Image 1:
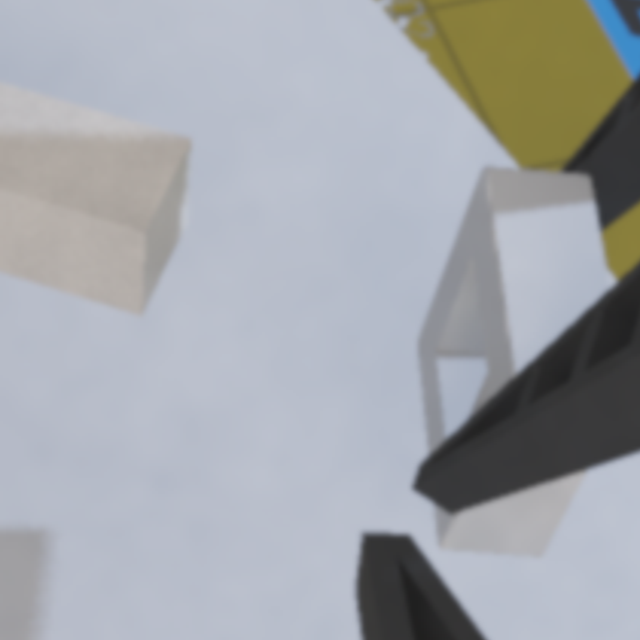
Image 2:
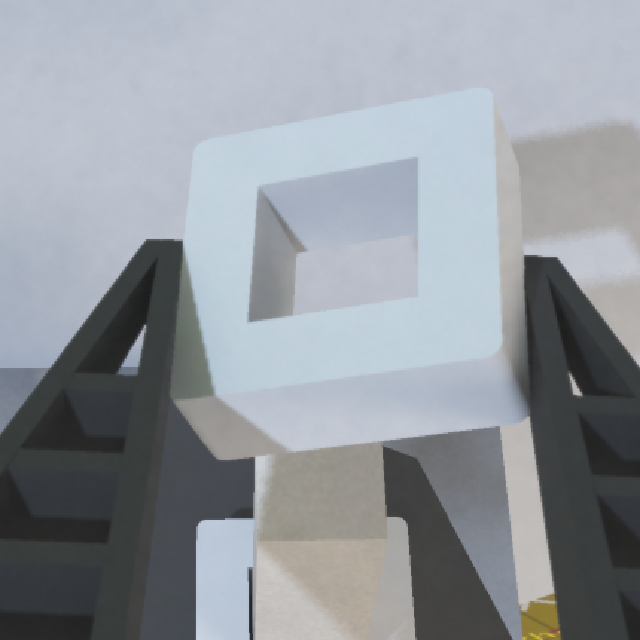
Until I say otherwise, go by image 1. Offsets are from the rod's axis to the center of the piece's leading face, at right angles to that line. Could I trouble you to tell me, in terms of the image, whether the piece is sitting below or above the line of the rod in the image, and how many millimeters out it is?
Below, 4.6 mm
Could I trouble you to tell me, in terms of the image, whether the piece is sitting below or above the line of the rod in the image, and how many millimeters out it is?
Below, 4.6 mm
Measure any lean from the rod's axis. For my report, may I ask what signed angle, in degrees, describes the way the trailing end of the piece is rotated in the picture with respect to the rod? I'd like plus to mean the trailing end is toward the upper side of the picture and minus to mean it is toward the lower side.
+12°
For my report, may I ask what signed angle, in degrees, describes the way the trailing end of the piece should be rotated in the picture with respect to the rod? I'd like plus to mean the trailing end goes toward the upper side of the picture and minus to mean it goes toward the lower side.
-12°
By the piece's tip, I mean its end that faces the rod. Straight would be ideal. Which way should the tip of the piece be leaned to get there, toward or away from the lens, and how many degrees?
Away from the lens, 18°
